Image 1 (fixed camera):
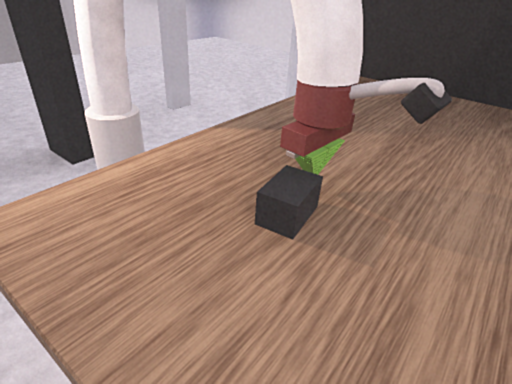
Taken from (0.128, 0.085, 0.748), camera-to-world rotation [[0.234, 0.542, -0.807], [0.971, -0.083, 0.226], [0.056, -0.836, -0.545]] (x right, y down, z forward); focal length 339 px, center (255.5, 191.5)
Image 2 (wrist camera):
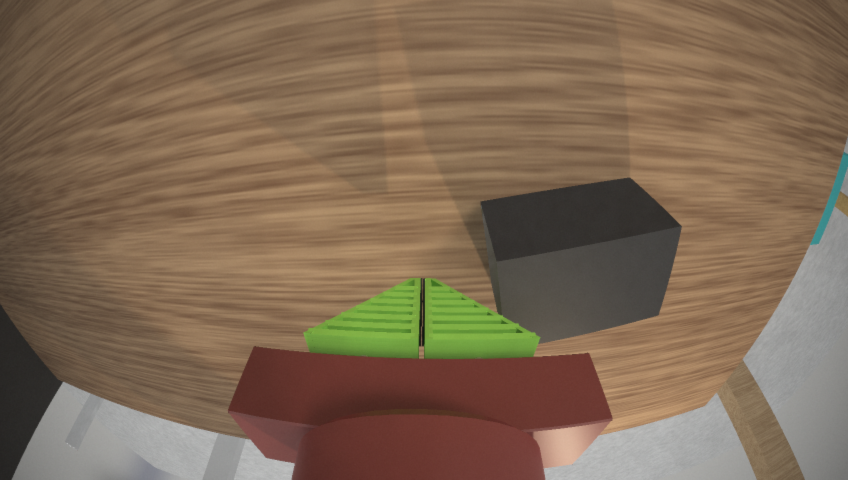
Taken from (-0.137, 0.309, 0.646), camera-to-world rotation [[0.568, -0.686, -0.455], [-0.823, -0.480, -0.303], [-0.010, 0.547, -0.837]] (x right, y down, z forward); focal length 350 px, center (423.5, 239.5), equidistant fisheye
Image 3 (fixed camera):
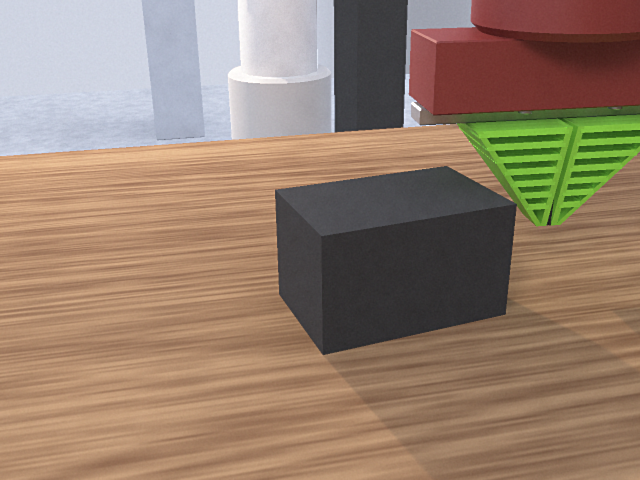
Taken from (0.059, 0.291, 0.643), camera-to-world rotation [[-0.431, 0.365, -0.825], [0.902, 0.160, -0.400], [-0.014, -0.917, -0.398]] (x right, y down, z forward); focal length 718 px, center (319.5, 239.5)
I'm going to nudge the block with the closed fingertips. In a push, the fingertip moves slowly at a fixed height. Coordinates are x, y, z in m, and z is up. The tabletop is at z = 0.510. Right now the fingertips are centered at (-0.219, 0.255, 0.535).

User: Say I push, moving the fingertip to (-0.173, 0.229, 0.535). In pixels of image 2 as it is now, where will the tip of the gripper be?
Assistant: (542, 245)

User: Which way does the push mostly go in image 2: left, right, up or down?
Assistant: right

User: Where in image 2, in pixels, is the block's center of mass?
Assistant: (575, 259)

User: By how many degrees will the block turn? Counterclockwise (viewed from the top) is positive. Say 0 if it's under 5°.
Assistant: -17
